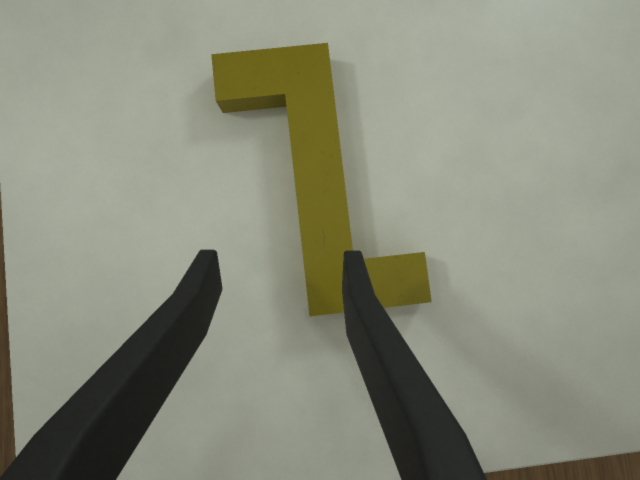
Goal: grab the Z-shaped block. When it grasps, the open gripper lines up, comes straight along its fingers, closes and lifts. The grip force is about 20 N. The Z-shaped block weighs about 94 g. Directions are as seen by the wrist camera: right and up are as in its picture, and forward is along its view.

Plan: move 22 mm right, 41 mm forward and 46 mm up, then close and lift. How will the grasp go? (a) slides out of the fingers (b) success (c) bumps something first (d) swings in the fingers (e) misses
b

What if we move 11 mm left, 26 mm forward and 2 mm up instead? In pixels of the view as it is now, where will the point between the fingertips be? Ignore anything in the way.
[264, 263]

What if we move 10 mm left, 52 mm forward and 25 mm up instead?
[273, 221]
